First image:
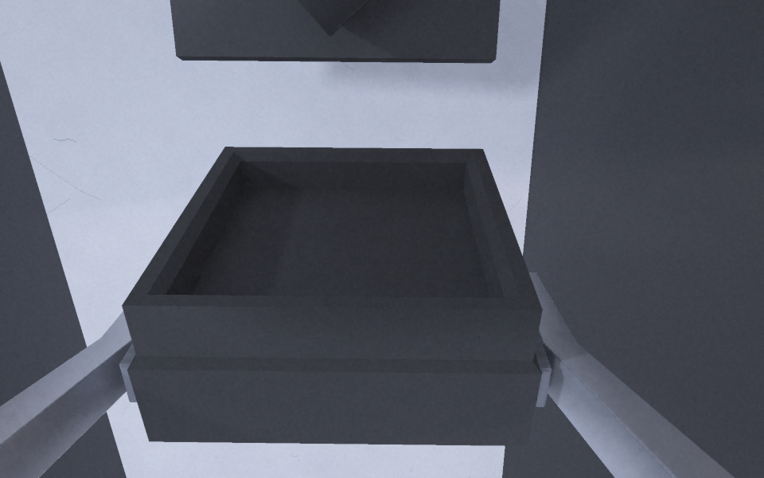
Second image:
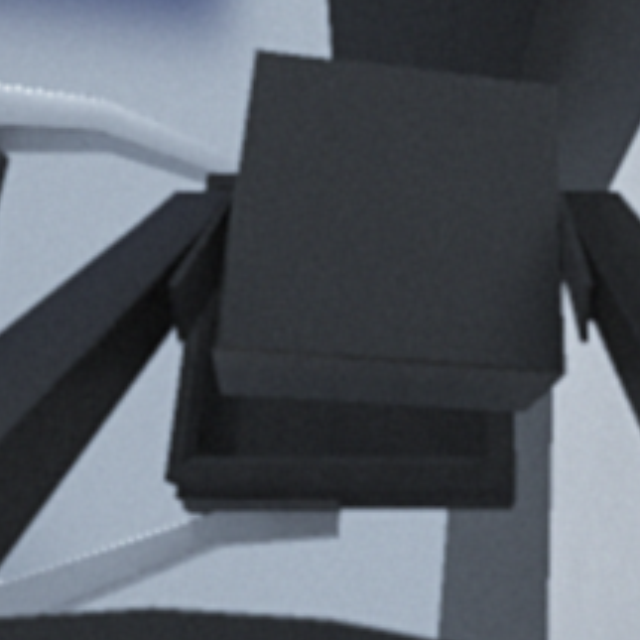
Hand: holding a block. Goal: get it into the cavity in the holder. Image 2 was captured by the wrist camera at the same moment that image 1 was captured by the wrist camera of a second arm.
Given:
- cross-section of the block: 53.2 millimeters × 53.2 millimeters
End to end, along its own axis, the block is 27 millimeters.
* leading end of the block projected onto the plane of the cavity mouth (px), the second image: (395, 318)
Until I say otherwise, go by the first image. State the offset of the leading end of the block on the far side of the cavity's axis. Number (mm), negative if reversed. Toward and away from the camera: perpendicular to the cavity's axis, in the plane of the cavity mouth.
+10.5
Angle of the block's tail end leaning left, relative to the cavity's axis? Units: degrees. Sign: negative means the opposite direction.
-1
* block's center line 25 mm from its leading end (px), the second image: (402, 206)
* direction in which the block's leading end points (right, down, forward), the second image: [-0.19, 0.42, 0.89]
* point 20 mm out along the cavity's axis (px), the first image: (342, 121)
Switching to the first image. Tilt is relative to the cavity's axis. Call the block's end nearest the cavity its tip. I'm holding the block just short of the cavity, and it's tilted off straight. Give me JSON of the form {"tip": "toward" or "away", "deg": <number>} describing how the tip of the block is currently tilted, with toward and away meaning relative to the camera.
{"tip": "toward", "deg": 11}
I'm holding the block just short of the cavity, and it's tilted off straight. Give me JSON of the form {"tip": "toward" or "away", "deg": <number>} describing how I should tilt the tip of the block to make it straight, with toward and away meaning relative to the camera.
{"tip": "away", "deg": 11}
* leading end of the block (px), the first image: (348, 54)
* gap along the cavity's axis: 30.9 mm
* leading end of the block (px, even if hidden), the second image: (385, 264)
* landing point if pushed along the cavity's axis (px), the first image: (351, 187)
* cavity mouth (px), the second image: (347, 314)
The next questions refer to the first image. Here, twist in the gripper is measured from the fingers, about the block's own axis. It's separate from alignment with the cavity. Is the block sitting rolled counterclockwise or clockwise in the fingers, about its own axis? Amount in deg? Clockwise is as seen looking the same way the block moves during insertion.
clockwise, 1°
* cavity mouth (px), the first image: (345, 208)
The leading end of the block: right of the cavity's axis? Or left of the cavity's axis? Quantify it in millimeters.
right, 1.6 mm
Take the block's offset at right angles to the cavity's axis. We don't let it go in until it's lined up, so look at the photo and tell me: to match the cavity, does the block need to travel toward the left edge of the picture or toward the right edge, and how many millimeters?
Toward the left edge, 1.6 mm
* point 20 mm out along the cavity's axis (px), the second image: (336, 281)
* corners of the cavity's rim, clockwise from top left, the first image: (239, 154), (466, 156), (506, 291), (162, 287)
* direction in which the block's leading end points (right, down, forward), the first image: [-0.01, 0.94, 0.35]
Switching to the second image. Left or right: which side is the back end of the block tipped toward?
Right
